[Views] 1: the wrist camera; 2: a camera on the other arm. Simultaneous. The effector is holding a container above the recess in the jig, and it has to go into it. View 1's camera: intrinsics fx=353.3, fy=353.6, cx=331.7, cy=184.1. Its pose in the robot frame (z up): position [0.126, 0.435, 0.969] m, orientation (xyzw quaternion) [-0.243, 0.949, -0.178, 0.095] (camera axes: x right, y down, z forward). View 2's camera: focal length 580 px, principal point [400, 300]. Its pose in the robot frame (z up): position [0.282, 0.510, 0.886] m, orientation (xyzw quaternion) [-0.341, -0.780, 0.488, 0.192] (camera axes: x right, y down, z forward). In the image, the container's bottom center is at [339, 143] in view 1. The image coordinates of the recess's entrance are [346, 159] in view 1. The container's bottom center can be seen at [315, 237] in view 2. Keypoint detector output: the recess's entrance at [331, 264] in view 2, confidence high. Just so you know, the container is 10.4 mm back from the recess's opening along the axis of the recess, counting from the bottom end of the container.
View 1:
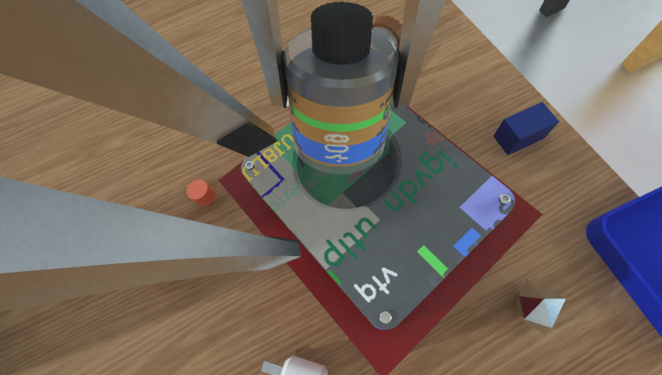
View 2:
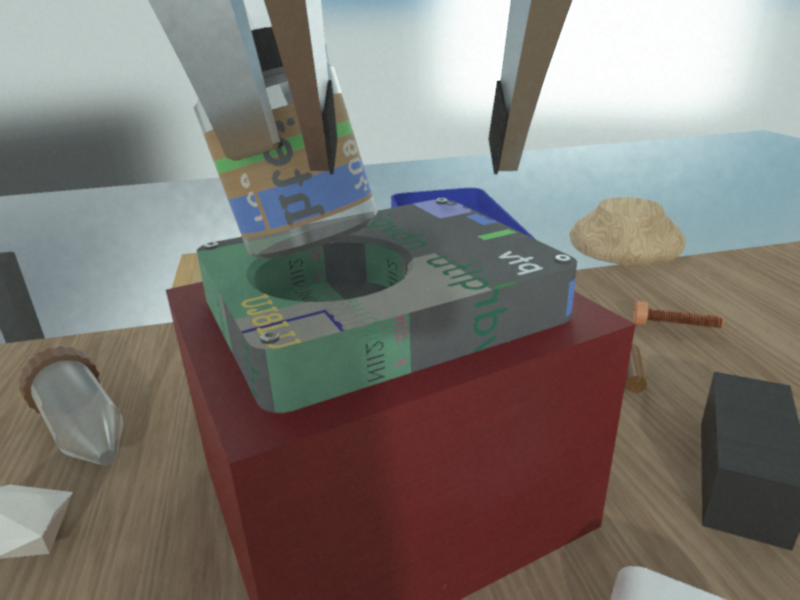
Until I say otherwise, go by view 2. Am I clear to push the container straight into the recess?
No. Tilt the container's rear end 13° right and 11° toward the camera, pivoting on its bottom. Move the container 4 mm right. Then slide it straight in.
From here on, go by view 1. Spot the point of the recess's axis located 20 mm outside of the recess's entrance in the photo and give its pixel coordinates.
[343, 139]
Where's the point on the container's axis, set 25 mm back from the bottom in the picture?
[340, 100]
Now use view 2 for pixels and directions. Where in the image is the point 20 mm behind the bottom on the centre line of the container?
[294, 175]
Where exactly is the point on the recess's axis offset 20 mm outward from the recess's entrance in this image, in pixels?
[325, 205]
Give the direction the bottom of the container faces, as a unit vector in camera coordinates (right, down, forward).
[0.28, 0.92, 0.29]
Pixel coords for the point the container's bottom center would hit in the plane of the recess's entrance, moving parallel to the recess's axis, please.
[318, 267]
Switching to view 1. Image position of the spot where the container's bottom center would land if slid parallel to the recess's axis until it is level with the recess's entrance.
[340, 153]
